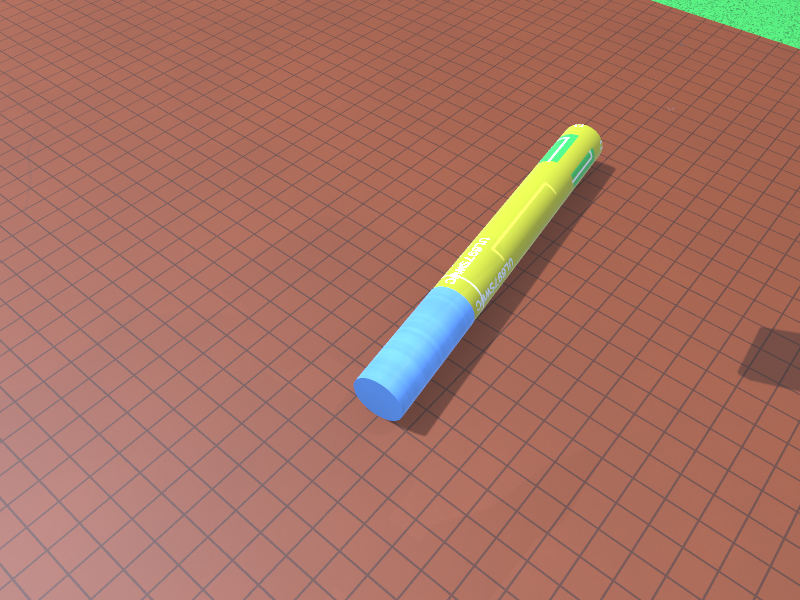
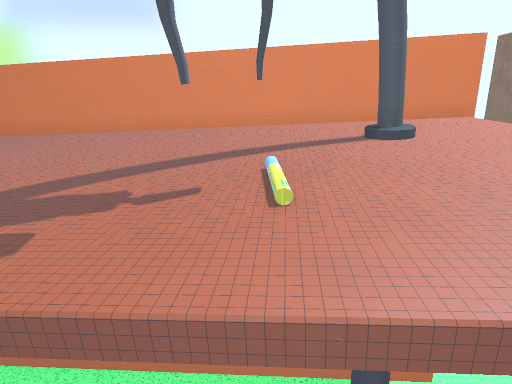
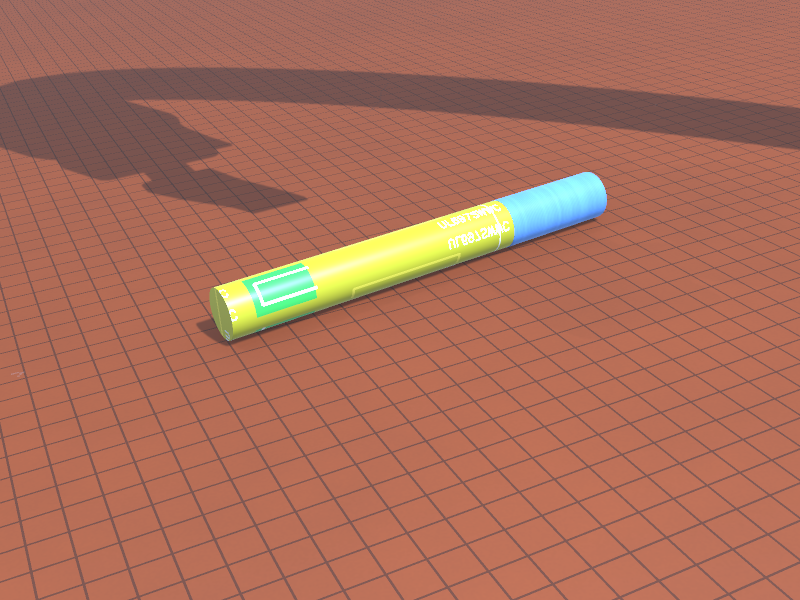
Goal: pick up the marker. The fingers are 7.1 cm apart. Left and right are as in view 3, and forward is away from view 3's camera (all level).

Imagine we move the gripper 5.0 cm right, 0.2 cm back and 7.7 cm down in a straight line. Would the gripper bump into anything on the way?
No
